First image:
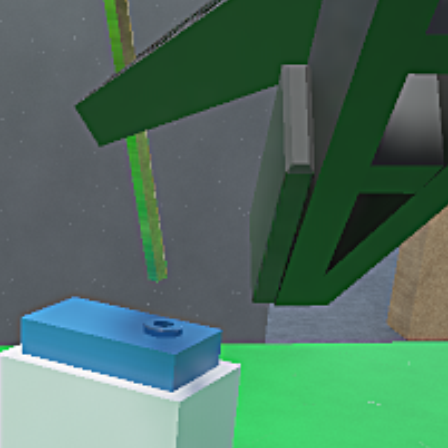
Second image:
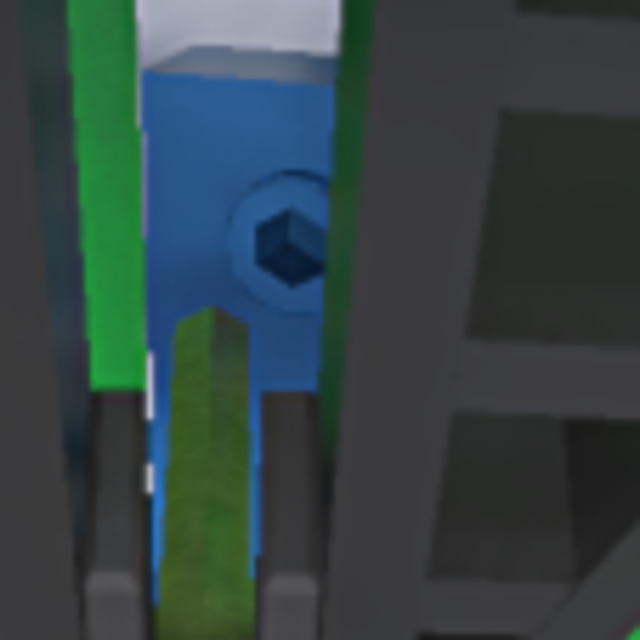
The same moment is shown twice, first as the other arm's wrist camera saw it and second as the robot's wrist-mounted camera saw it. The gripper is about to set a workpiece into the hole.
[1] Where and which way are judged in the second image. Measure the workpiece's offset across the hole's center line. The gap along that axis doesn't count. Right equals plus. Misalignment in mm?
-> -1 mm
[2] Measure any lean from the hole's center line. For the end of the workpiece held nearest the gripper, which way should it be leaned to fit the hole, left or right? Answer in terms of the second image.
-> left
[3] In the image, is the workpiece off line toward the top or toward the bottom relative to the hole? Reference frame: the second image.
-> Toward the bottom
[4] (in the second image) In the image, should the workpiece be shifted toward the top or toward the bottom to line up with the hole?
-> Toward the top
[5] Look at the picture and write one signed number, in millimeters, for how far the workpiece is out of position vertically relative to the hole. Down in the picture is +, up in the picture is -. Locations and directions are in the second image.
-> +3 mm
